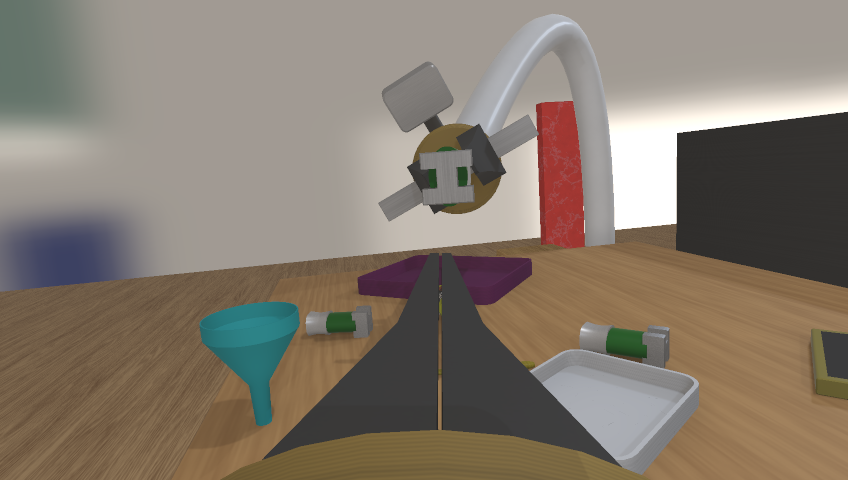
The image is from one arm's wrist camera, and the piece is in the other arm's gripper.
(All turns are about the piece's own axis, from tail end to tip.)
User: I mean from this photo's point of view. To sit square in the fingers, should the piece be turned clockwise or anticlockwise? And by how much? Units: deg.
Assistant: Anticlockwise, 26°
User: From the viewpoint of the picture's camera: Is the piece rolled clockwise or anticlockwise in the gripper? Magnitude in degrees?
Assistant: Clockwise, 26°
